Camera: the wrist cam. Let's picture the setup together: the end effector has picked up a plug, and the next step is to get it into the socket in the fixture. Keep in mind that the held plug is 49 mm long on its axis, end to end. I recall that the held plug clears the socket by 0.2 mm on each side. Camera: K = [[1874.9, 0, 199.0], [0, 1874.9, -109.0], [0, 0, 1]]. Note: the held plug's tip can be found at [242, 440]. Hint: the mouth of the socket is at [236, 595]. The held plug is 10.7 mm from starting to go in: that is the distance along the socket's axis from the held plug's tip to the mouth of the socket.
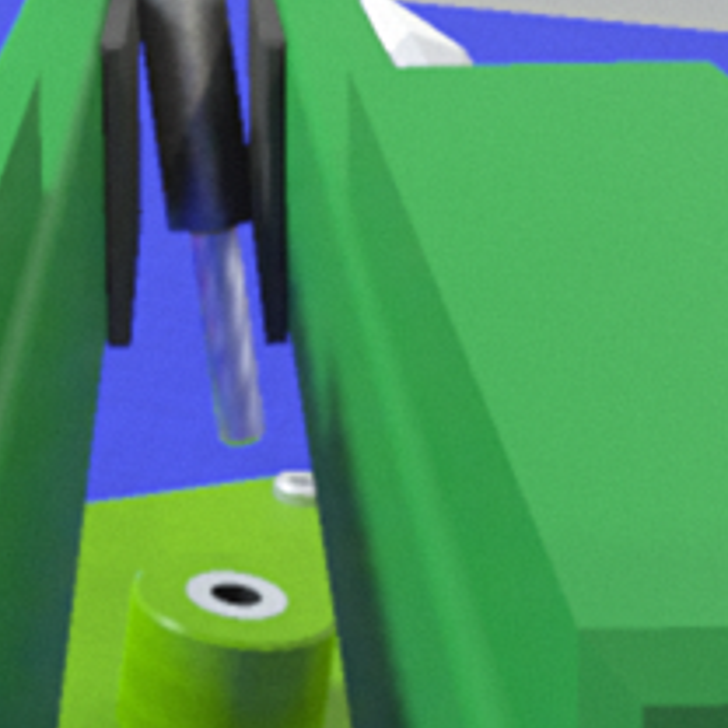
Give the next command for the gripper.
Swing the plug's rear end 16° to the right, pivoting on its tip. Shift the plug 1.2 mm to the right and 5.1 mm toward the viewer. Then guide it straight in.
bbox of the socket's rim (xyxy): [209, 583, 263, 607]
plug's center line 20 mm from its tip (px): [208, 198]
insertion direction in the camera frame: [-0.13, 0.99, 0.06]
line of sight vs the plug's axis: 73°
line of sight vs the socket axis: 66°
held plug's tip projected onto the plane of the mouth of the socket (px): [225, 566]
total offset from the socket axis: 5.2 mm
